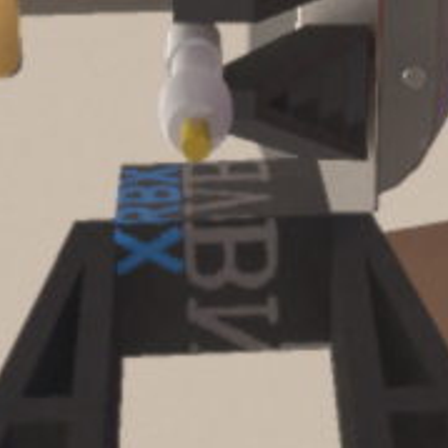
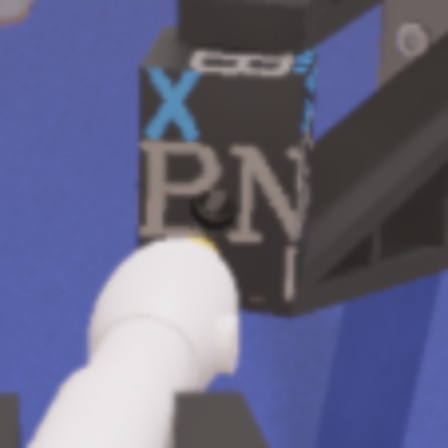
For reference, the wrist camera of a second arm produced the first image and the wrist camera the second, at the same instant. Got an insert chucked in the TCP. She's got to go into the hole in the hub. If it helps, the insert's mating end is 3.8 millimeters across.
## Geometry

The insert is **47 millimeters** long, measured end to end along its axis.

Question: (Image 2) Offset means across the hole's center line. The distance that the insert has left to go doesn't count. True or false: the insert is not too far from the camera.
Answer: True

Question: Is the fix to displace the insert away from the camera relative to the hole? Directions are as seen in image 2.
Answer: Yes

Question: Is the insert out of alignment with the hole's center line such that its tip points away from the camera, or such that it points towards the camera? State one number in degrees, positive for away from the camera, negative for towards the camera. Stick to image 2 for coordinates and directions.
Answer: -1

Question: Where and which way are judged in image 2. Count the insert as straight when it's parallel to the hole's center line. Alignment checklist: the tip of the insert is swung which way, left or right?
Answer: right
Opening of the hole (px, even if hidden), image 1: (243, 219)
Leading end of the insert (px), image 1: (196, 148)
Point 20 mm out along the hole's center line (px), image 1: (236, 155)
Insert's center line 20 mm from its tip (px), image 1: (195, 95)
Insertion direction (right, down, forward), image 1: [0.03, 0.45, -0.89]
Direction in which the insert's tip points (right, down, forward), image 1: [0.02, 0.48, -0.88]
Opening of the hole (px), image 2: (212, 212)
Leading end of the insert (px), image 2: (194, 260)
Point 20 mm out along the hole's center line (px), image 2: (184, 285)
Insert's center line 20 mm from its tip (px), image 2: (150, 353)
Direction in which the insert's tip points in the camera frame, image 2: [0.18, -0.45, 0.87]
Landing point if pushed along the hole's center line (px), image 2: (232, 160)
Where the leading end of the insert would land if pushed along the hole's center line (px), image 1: (199, 235)

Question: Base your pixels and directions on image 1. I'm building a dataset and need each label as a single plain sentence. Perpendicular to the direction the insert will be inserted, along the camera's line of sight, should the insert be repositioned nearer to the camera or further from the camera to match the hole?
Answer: It should be repositioned nearer to the camera.

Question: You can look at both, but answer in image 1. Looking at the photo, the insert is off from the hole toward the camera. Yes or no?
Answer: No
